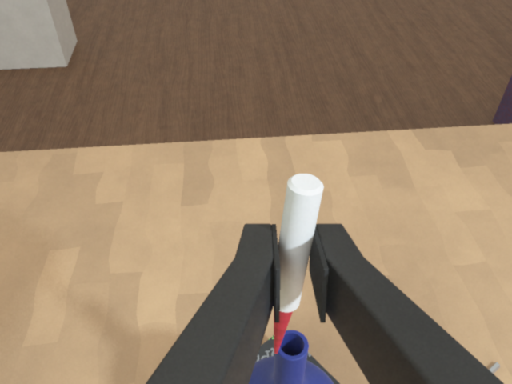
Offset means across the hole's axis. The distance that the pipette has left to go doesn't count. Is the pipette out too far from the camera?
No
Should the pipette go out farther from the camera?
Yes
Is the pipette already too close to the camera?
Yes
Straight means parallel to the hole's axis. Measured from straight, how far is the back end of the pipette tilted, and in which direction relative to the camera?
7°, away from the camera
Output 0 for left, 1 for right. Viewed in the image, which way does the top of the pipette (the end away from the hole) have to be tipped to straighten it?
0
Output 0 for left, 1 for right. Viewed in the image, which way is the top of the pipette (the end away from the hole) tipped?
1
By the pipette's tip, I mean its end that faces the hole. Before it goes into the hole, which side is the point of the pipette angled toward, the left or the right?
It's angled toward the left.
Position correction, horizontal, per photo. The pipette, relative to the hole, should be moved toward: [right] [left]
Right
